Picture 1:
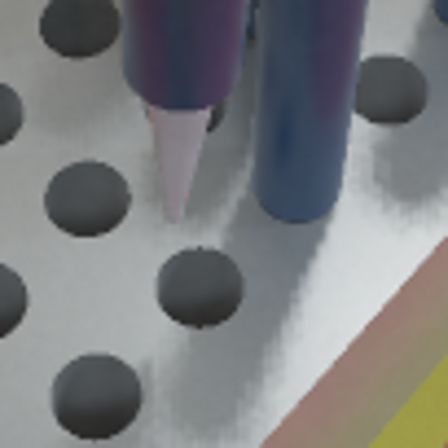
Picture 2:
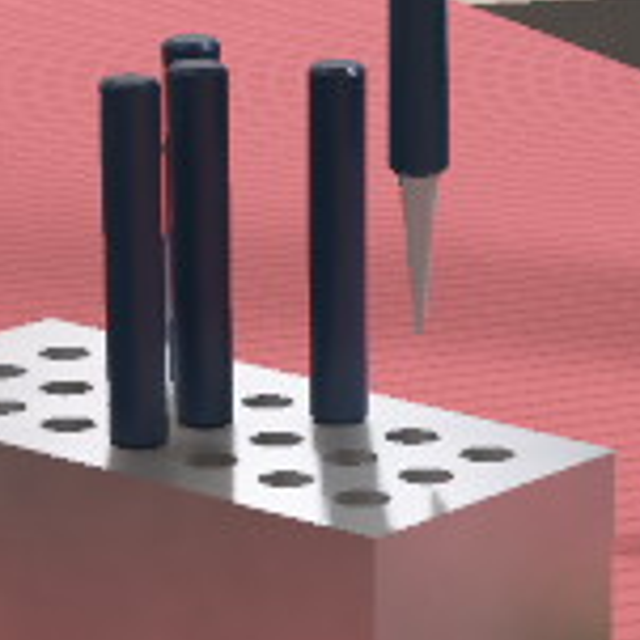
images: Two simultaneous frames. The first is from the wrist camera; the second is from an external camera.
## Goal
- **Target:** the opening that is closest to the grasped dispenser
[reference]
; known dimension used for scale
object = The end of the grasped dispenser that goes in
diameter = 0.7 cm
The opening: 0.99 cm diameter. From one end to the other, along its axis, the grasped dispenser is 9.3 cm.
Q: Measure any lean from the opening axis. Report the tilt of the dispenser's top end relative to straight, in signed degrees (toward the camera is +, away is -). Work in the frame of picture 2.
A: -2°
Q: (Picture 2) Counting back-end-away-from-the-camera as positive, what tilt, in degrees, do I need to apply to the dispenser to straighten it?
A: -2 degrees
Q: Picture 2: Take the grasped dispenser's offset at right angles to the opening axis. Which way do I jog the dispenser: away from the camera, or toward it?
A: away
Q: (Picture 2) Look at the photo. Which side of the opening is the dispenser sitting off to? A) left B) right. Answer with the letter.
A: B
